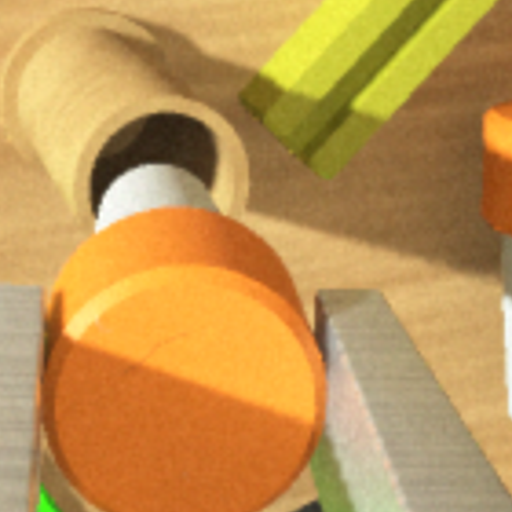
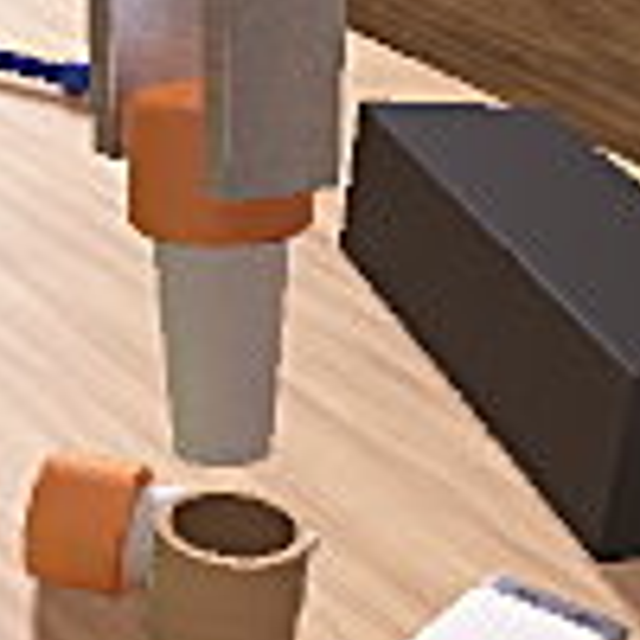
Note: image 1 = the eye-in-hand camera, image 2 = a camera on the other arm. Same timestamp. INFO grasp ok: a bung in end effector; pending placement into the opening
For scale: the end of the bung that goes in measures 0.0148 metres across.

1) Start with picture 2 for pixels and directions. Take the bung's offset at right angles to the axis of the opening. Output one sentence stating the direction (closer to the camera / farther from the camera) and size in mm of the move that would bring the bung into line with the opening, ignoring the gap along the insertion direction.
Move it 1.4 mm closer to the camera.
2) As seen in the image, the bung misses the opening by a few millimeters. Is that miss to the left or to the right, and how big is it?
To the left, 2.3 mm
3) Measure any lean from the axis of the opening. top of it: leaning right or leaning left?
left
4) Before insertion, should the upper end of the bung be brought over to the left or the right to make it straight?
right
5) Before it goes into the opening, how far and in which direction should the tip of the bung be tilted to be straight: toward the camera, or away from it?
7° away from the camera
